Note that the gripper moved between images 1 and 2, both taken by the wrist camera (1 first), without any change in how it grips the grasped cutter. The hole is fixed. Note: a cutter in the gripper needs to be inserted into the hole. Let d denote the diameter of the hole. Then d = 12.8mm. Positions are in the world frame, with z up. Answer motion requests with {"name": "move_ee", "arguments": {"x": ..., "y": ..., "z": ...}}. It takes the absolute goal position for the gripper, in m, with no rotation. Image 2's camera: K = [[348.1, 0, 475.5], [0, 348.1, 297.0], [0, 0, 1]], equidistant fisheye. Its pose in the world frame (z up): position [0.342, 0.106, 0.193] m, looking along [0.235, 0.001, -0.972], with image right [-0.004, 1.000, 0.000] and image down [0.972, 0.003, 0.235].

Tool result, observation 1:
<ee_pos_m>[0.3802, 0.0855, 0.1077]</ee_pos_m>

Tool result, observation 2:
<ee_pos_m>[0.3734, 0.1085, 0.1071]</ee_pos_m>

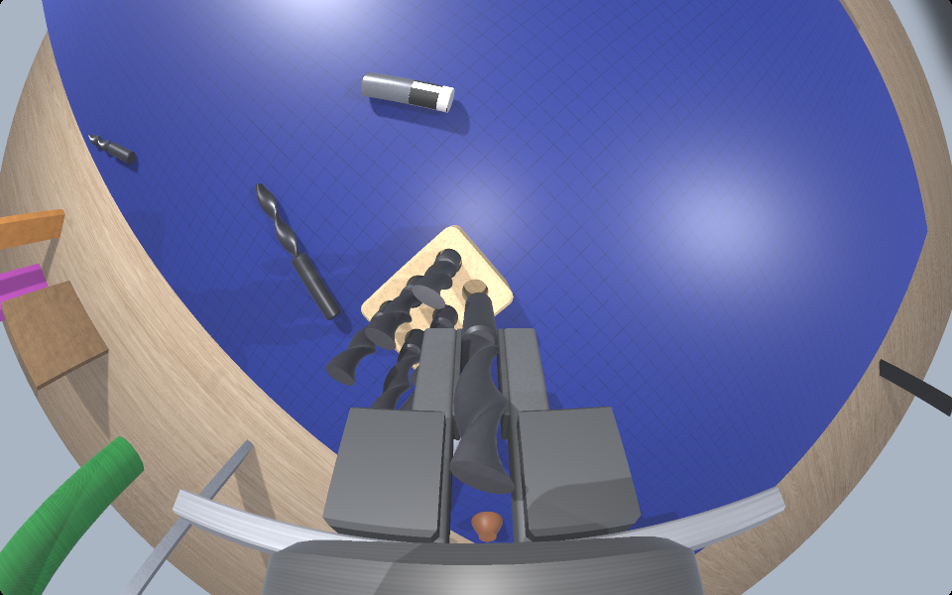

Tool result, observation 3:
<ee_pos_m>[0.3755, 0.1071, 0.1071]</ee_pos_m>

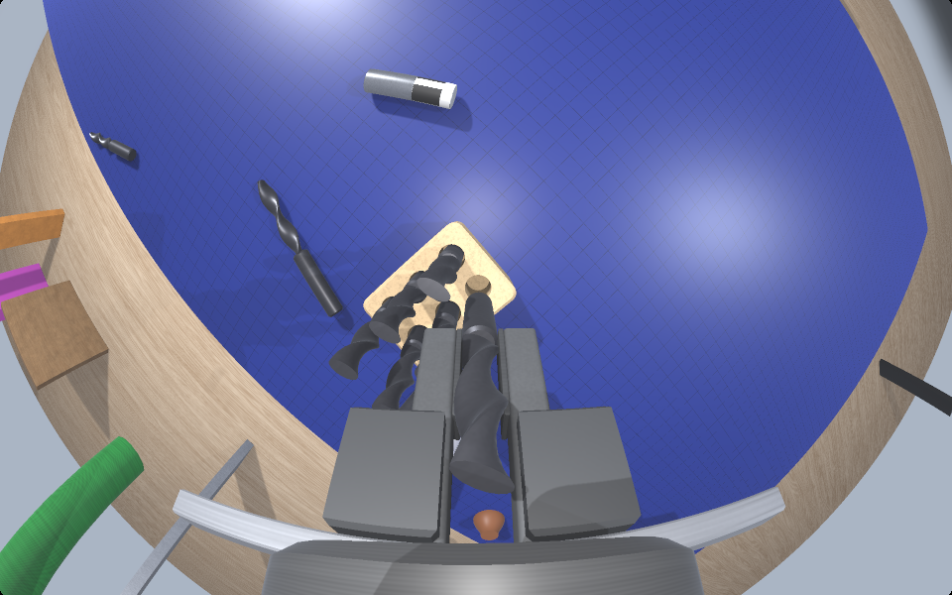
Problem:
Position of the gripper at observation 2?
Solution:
[0.3734, 0.1085, 0.1071]

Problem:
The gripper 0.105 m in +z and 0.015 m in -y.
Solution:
{"name": "move_ee", "arguments": {"x": 0.3755, "y": 0.0921, "z": 0.2121}}
